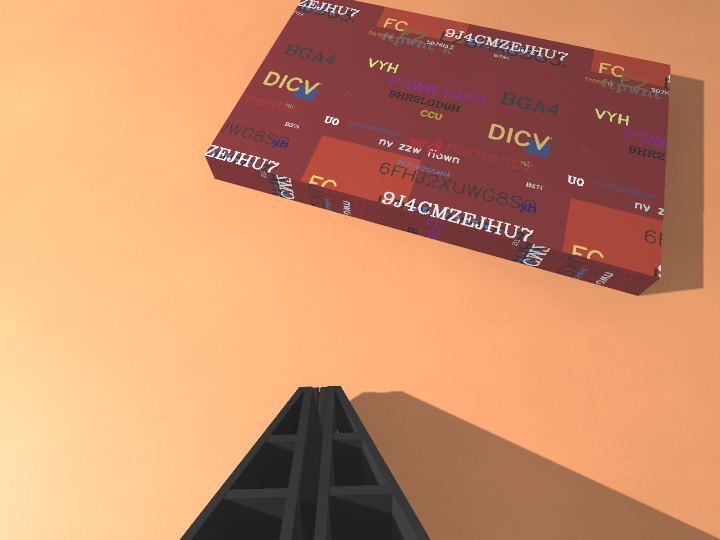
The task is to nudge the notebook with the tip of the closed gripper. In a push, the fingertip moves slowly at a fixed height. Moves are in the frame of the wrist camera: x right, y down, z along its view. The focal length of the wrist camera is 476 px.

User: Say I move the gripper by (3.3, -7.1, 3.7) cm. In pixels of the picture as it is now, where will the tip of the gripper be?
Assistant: (428, 164)

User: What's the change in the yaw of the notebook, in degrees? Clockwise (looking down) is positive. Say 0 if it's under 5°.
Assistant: 0
